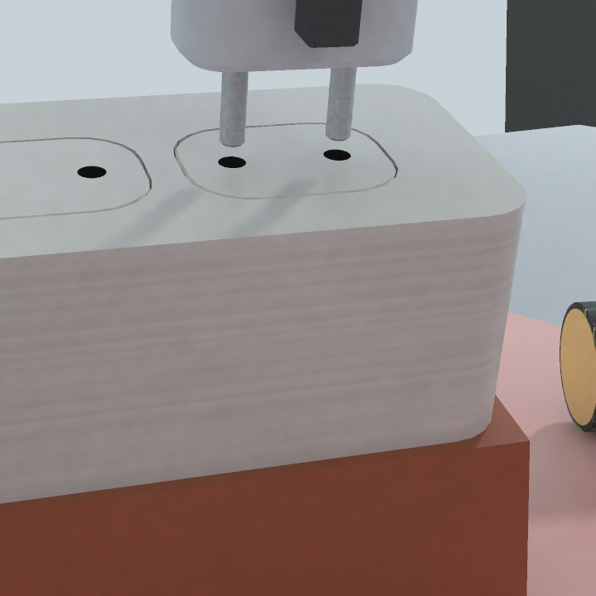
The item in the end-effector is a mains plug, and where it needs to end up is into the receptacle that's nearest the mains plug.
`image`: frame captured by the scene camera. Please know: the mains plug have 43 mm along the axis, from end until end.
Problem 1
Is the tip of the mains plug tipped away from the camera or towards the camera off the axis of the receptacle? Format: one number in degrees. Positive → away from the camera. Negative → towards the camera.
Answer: 0
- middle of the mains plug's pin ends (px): (285, 140)
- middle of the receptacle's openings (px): (285, 158)
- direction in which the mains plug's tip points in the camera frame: [-0.07, 0.87, 0.50]
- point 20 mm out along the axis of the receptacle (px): (291, 48)
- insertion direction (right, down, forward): [-0.06, 0.87, 0.50]
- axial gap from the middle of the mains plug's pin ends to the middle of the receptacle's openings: 3.5 mm
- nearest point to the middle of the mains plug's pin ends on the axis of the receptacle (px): (286, 140)
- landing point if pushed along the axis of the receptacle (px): (284, 158)
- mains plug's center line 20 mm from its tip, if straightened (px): (291, 27)
